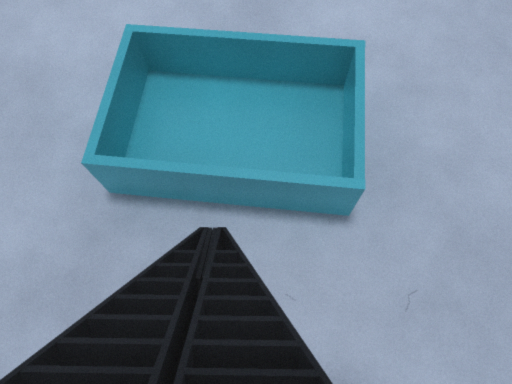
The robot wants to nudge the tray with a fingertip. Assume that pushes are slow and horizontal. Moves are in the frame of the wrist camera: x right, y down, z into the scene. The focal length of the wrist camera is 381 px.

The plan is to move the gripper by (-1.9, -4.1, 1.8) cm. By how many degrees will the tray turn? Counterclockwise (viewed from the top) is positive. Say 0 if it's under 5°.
-20

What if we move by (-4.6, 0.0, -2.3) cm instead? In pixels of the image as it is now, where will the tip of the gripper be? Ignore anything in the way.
(51, 257)

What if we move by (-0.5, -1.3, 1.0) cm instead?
(204, 209)

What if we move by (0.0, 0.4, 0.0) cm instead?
(214, 256)
